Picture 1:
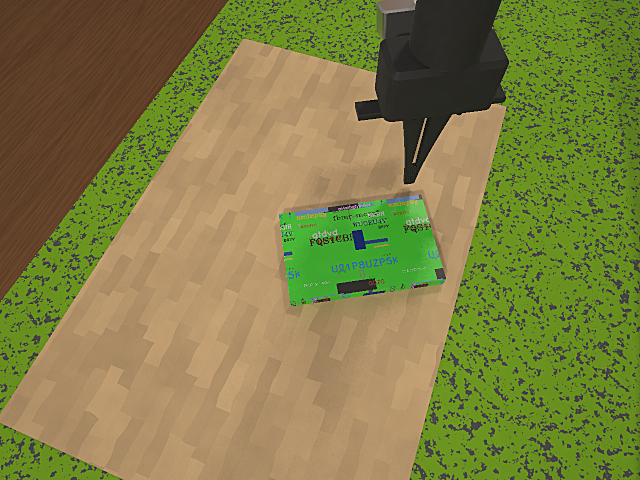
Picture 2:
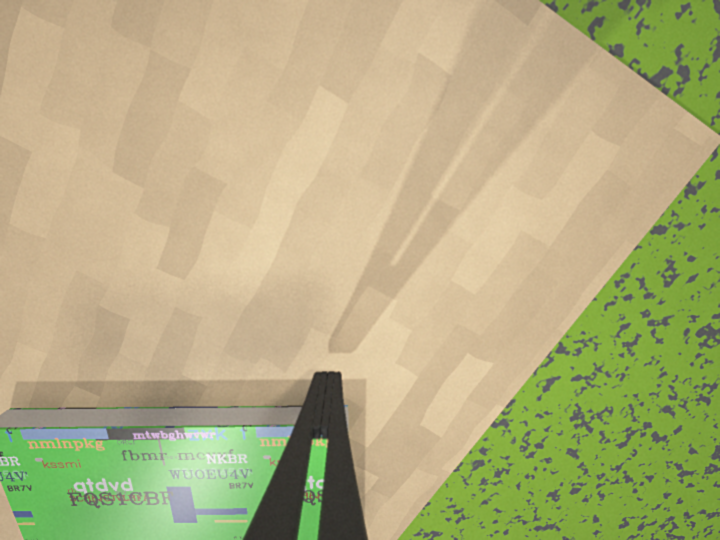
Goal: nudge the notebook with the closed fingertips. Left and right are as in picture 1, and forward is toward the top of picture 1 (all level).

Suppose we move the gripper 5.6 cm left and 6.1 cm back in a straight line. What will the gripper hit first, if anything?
The notebook
